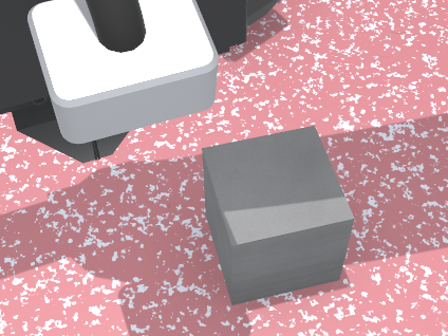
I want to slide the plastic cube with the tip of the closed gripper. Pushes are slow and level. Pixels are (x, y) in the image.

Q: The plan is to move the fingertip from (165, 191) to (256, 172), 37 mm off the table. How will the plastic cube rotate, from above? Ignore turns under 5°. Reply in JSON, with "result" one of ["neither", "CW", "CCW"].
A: {"result": "CW"}
